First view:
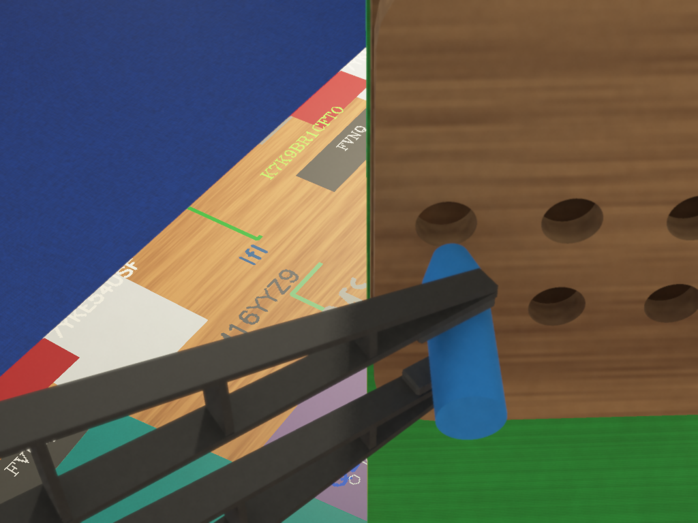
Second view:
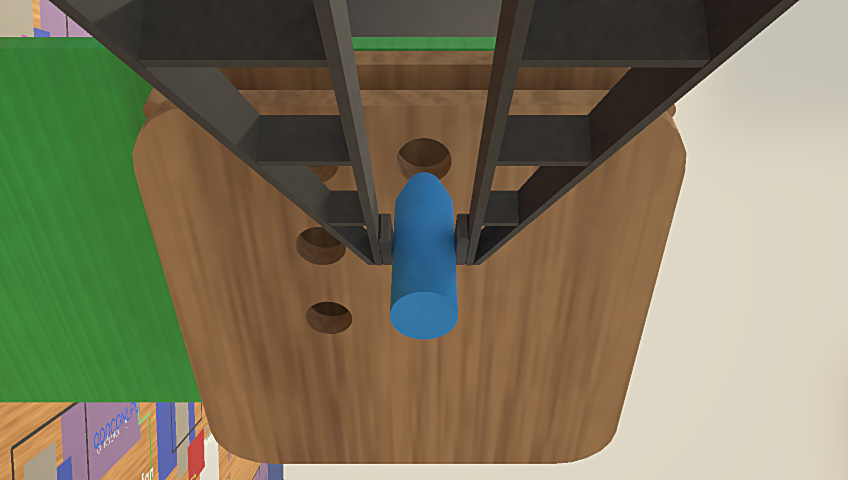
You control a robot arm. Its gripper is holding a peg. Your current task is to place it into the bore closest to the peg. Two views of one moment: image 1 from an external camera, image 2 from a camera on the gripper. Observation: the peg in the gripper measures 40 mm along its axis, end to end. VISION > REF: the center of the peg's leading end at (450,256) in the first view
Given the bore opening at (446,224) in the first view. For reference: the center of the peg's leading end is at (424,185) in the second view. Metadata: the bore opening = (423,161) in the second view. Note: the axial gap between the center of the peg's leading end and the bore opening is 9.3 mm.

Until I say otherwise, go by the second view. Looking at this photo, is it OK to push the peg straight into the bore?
Yes. It's lined up and straight, so push it straight in.
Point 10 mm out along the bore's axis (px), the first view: (450,259)
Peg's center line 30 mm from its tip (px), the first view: (465,374)
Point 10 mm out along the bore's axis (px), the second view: (423,187)
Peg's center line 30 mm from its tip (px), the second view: (424,279)
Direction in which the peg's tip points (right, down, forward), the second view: [0.00, -0.65, 0.76]
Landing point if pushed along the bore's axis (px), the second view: (424,161)
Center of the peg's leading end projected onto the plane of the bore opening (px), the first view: (446,224)
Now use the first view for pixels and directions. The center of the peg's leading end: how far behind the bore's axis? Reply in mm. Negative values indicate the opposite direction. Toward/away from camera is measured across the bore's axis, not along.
0.0
